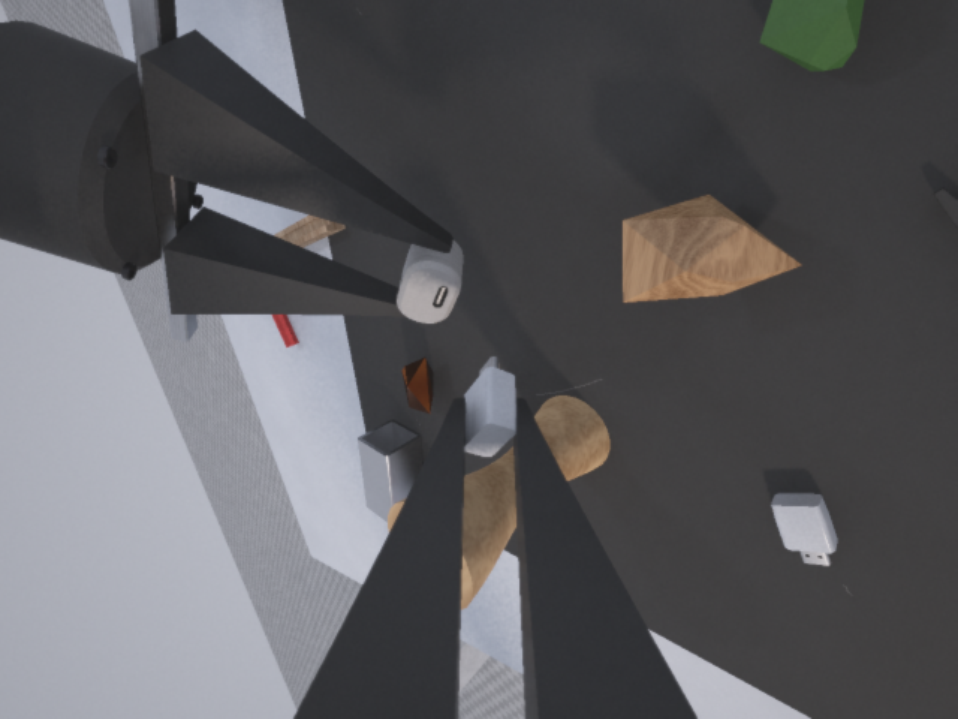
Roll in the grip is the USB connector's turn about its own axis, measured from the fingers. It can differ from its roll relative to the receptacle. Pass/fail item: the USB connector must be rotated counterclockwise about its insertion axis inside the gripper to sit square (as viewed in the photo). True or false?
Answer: True
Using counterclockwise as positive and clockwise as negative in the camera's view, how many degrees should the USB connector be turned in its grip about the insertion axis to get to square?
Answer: +26°
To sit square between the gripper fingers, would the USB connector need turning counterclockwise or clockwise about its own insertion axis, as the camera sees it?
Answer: Counterclockwise
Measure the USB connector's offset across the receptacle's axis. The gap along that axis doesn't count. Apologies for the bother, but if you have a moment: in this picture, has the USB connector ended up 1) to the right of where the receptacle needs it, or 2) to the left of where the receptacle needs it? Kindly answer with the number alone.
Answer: 1
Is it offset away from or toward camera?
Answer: Away
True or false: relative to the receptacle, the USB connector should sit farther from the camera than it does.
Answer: False
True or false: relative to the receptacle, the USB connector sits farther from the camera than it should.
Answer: True
